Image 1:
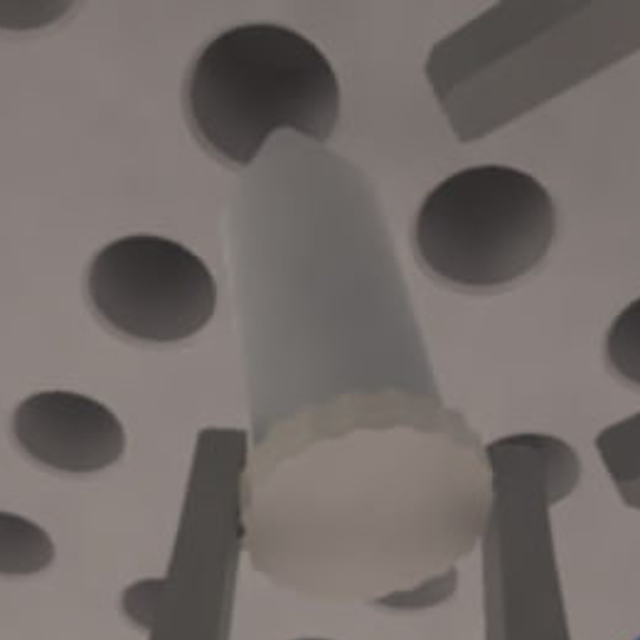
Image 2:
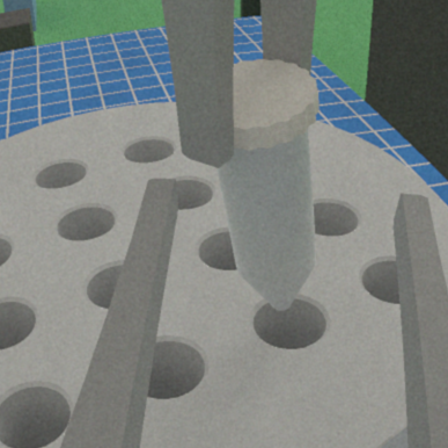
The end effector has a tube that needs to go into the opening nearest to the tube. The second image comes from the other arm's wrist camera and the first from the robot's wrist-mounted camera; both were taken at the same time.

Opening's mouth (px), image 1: [264, 104]
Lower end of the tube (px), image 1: [283, 145]
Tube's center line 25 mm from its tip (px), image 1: [305, 238]
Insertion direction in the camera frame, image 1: [0.07, -0.78, 0.62]
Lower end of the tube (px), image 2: [281, 303]
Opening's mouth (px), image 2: [289, 319]
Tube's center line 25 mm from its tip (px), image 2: [274, 250]
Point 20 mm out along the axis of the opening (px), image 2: [292, 273]
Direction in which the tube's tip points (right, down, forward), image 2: [0.12, 0.65, 0.75]
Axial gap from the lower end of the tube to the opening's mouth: 10 mm
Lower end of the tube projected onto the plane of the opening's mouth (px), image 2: [280, 325]
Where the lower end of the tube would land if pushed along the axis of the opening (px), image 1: [288, 111]

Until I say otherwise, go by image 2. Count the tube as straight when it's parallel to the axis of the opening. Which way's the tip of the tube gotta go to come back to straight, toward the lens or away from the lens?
Toward

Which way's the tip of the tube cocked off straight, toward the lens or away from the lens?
Away

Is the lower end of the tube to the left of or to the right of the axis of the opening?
Left

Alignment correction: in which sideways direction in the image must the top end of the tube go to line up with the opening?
Right

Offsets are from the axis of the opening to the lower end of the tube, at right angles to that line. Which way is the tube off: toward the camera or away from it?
Toward the camera, 3 mm.
